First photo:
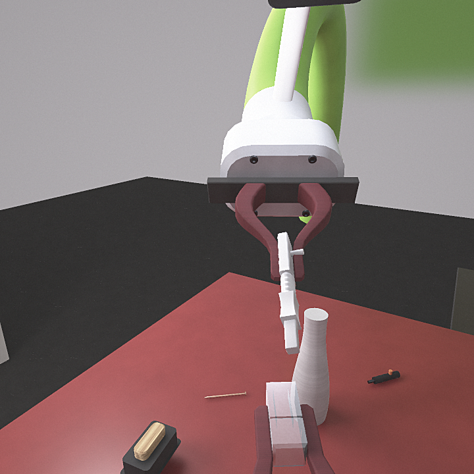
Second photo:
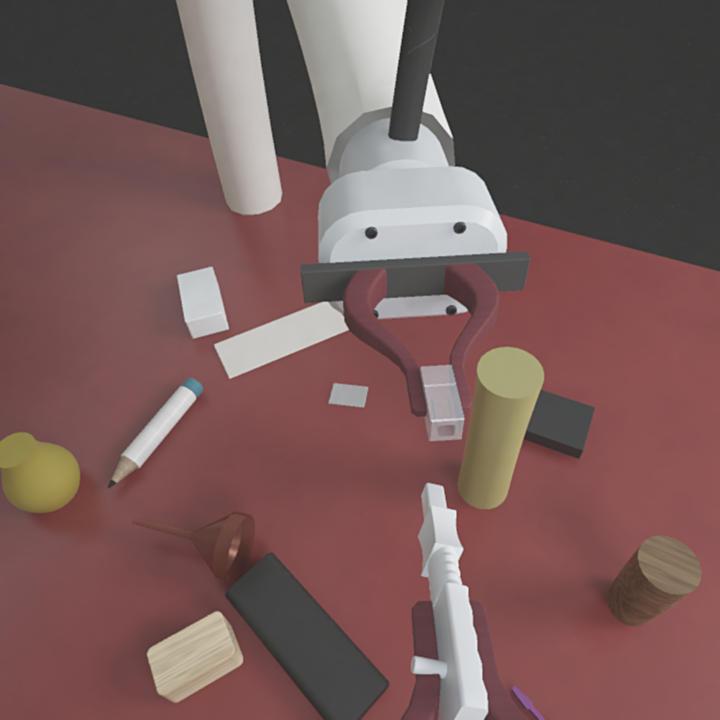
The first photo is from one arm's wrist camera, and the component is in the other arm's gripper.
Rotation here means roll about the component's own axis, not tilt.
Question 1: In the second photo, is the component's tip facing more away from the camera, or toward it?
away
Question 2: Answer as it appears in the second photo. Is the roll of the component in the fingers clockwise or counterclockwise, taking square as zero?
clockwise
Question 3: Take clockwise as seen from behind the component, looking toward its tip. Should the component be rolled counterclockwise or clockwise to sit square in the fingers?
counterclockwise
